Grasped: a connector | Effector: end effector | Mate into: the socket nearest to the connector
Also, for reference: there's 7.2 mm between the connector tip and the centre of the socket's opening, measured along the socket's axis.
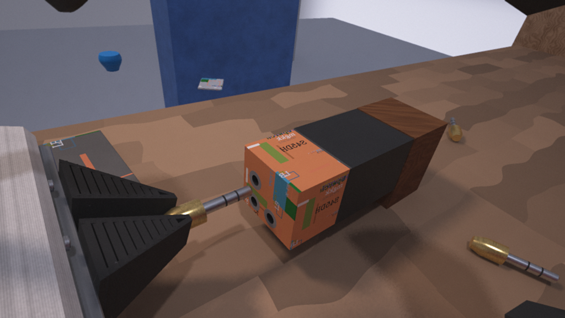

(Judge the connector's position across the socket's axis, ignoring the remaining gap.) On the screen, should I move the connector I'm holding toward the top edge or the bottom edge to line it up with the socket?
top

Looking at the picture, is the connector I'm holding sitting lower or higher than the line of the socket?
lower

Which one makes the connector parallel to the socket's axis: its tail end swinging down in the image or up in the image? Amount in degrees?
0°

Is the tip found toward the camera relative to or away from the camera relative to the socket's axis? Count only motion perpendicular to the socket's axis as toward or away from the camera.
Toward

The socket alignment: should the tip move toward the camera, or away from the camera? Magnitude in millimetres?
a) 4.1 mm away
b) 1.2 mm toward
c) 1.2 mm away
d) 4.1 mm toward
a

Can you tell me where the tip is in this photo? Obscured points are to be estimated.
(250, 190)

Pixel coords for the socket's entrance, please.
(255, 180)

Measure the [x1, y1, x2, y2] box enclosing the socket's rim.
[252, 174, 258, 185]

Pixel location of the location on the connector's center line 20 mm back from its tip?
(218, 203)

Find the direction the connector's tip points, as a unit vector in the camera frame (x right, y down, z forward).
[0.78, -0.30, 0.54]

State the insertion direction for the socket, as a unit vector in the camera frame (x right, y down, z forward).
[0.78, -0.30, 0.54]

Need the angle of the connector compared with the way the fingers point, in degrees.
17

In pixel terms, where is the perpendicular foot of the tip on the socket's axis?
(244, 184)

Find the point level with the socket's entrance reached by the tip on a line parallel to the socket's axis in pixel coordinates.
(260, 185)

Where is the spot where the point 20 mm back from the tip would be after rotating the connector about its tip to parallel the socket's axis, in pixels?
(218, 203)
